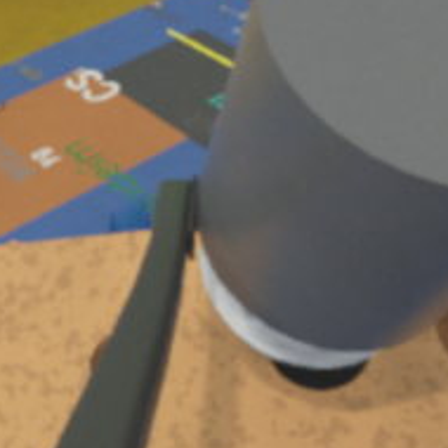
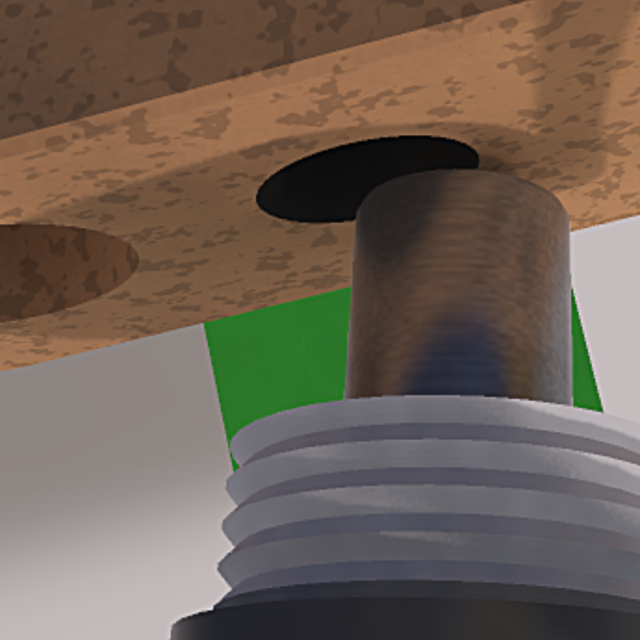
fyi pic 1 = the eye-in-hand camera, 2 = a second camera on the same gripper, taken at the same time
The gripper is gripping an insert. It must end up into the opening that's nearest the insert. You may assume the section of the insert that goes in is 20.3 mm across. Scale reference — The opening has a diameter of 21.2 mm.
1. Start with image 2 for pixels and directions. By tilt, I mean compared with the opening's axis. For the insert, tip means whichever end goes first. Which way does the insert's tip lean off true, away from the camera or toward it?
Away
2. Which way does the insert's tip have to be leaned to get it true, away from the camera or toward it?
Toward
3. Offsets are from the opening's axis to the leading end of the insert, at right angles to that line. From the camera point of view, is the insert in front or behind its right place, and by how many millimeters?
Behind, 4.3 mm
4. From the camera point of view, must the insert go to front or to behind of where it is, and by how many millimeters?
To front, 4.3 mm
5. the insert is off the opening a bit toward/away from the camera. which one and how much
away, 4.3 mm
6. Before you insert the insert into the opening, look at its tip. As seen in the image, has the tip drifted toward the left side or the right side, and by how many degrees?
The right side, 13 degrees
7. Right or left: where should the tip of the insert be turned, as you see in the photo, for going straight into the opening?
left
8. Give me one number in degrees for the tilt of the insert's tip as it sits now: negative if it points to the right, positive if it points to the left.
-13°
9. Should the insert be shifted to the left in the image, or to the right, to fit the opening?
It should be shifted to the left.
